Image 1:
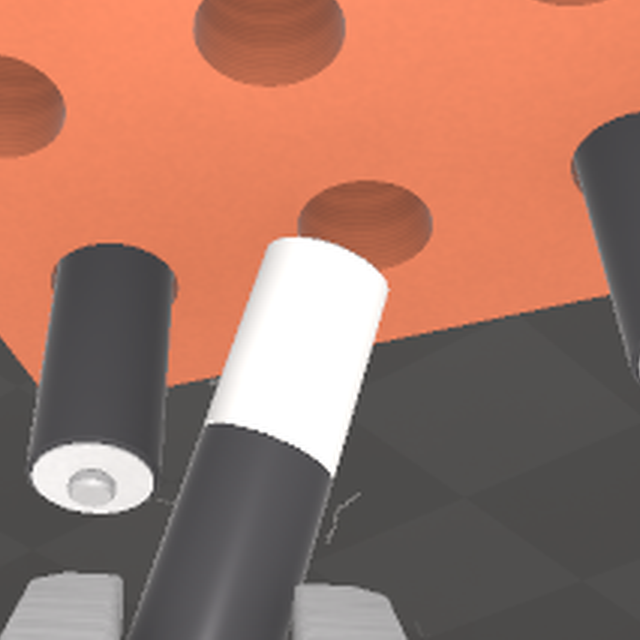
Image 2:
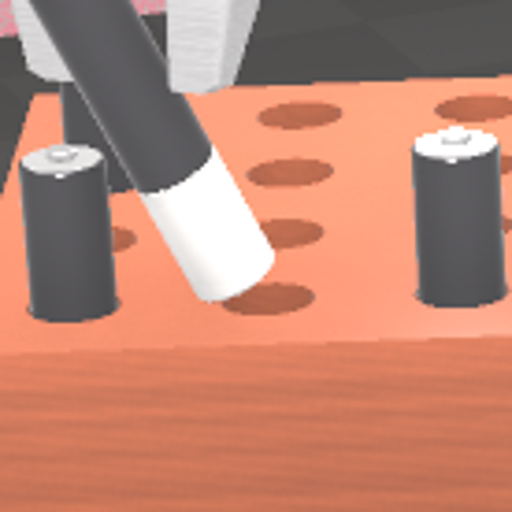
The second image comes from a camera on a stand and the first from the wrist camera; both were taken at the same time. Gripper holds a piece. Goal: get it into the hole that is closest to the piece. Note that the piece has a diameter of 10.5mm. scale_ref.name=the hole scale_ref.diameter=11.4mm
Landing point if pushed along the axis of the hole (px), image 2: (238, 301)
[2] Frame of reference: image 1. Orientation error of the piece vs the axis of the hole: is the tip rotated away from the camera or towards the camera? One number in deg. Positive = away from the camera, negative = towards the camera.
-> -14
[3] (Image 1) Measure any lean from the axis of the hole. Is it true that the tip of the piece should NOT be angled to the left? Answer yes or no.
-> no
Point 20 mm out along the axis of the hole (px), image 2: (257, 137)
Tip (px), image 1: (328, 266)
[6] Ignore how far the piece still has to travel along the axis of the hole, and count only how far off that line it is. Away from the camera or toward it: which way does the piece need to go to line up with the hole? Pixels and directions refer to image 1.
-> toward
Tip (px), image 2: (236, 277)
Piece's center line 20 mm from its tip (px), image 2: (158, 139)
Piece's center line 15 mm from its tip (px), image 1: (271, 442)
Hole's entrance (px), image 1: (364, 227)
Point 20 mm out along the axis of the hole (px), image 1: (383, 444)
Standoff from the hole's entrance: 3.0 mm
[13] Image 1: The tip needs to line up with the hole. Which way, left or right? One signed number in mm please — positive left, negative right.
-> -3.3
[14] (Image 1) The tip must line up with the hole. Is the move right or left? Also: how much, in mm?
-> 3.3 mm right
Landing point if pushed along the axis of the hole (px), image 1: (326, 238)
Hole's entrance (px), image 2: (267, 299)
